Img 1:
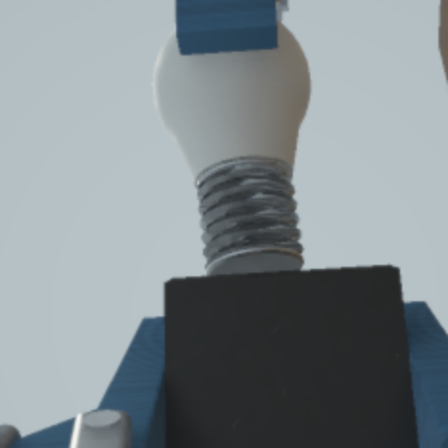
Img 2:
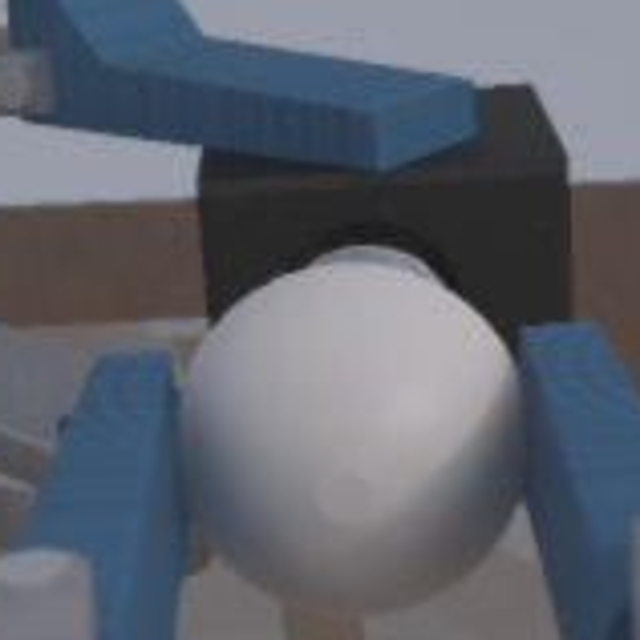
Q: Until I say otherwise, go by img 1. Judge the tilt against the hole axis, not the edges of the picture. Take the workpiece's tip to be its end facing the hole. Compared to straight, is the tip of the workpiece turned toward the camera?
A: No
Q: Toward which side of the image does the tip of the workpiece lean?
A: Right
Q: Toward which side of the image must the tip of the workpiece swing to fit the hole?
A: Left
